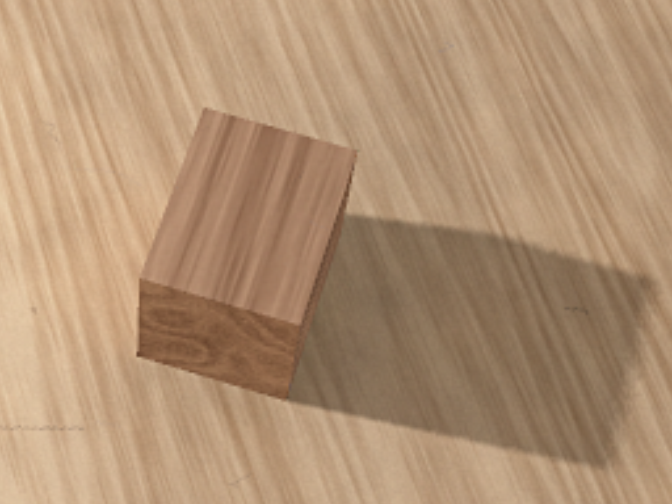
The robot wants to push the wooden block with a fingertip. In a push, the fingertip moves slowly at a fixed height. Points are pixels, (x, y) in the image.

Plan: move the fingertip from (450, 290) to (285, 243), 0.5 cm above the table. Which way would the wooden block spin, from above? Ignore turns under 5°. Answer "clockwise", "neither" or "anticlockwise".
anticlockwise
